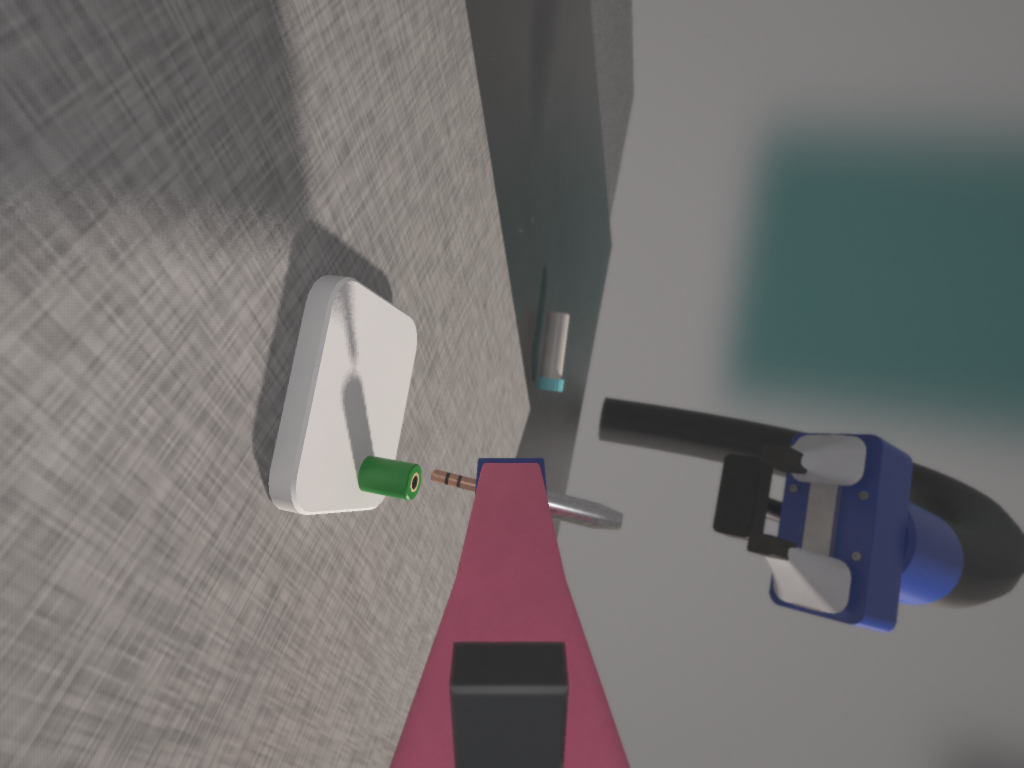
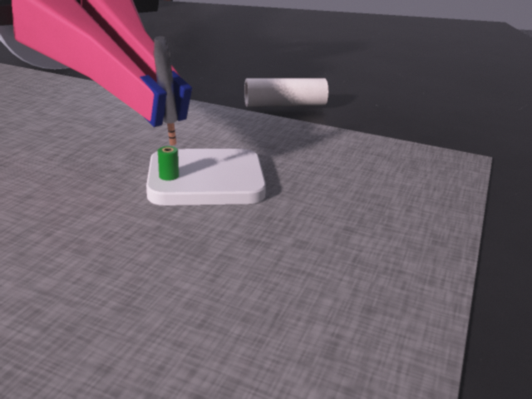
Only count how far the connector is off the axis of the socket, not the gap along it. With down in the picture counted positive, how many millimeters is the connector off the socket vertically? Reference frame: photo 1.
-3 mm
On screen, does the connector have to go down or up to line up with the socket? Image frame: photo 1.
Down
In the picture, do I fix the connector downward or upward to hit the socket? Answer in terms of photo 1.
Fix it downward in the picture.
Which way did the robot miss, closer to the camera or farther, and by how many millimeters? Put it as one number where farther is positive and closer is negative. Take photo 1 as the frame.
+2 mm
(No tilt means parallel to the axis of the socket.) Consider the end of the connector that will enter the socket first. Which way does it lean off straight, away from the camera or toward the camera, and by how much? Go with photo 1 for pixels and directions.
Toward the camera, 9°
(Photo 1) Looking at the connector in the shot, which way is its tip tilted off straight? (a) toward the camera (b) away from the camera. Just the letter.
a
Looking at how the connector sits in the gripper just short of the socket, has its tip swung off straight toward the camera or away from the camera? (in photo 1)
Its tip has swung 9° toward the camera.
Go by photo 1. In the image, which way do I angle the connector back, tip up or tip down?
Tip down
